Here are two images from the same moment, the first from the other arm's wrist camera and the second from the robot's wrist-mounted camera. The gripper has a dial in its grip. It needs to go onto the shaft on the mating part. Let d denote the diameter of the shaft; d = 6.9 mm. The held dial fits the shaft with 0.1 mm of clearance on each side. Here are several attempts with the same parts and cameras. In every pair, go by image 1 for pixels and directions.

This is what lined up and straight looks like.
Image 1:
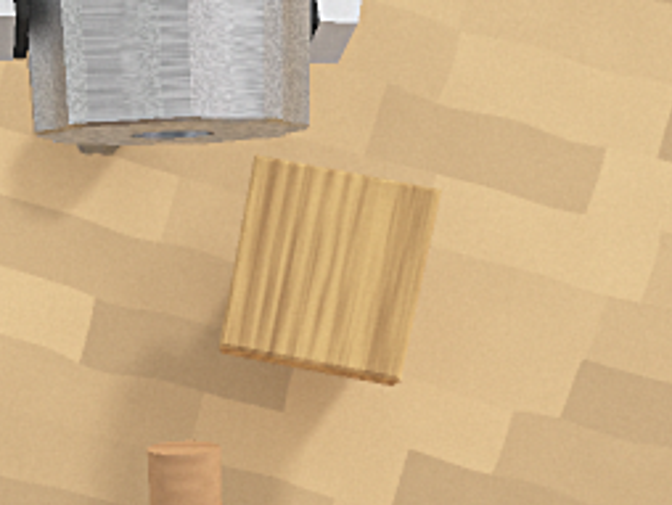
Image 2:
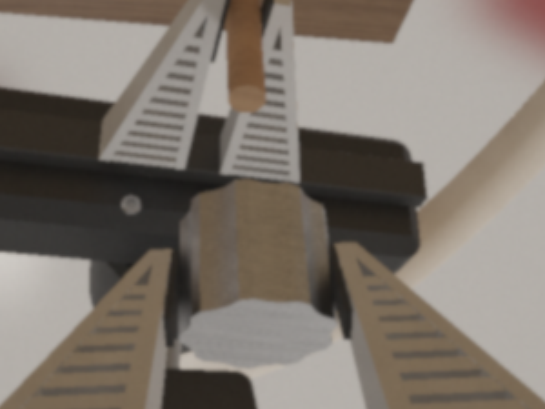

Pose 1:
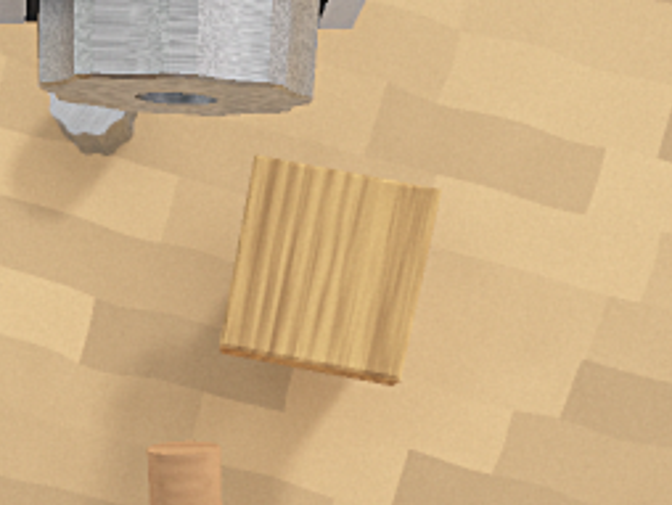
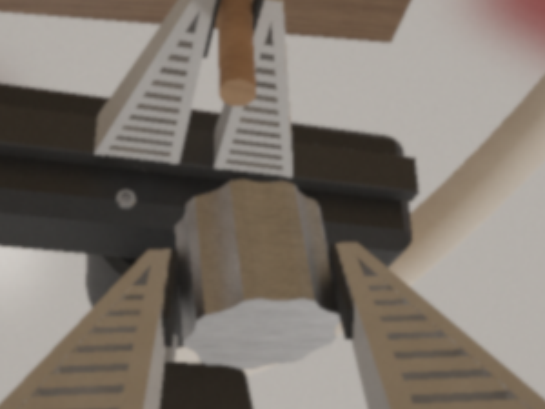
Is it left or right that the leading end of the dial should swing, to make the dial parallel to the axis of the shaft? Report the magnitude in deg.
3.9° right
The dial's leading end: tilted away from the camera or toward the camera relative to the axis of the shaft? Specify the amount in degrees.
1.0° toward
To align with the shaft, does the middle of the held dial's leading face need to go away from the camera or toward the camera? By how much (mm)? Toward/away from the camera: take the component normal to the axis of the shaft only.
1 mm toward
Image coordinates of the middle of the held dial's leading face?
[176, 98]
